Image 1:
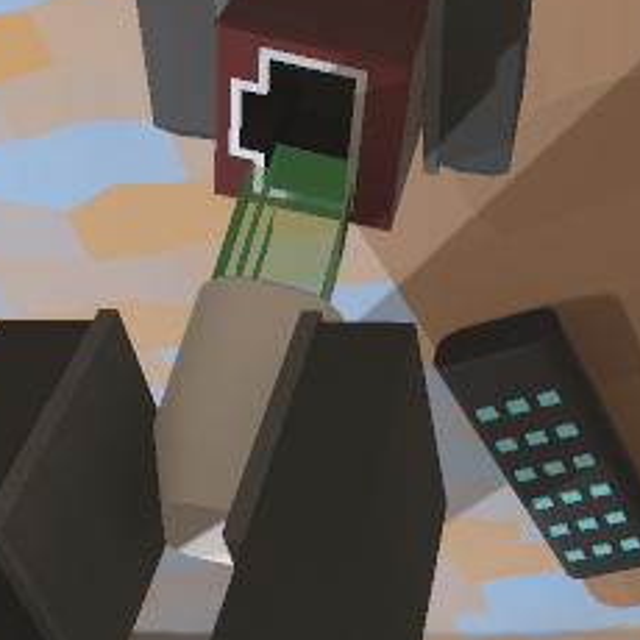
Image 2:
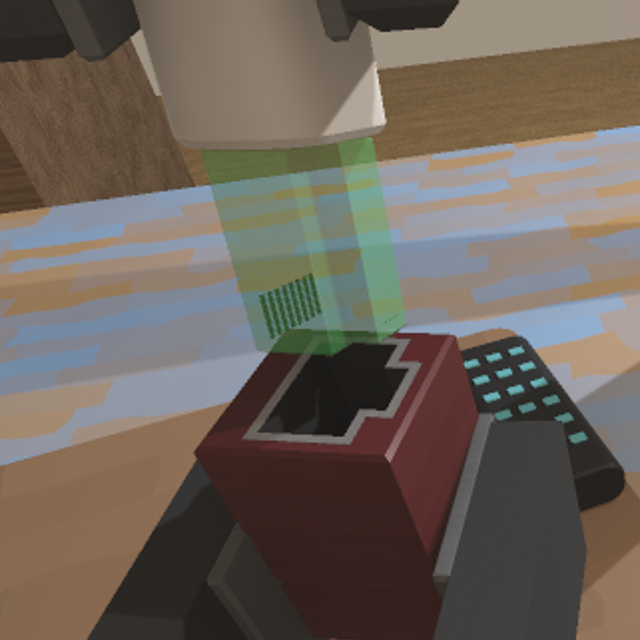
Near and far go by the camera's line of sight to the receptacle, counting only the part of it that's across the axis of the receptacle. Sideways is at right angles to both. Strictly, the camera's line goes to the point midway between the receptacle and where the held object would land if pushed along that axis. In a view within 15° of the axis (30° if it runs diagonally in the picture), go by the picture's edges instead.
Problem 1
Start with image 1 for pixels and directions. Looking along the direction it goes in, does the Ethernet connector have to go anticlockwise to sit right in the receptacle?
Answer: Yes
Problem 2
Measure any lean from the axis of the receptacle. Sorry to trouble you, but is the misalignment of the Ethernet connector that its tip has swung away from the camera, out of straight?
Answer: No
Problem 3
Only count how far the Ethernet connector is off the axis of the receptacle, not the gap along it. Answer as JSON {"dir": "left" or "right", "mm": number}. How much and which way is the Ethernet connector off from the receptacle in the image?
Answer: {"dir": "right", "mm": 2}
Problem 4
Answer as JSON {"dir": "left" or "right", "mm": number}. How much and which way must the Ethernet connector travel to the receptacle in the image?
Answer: {"dir": "left", "mm": 2}
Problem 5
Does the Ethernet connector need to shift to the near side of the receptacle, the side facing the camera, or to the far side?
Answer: near
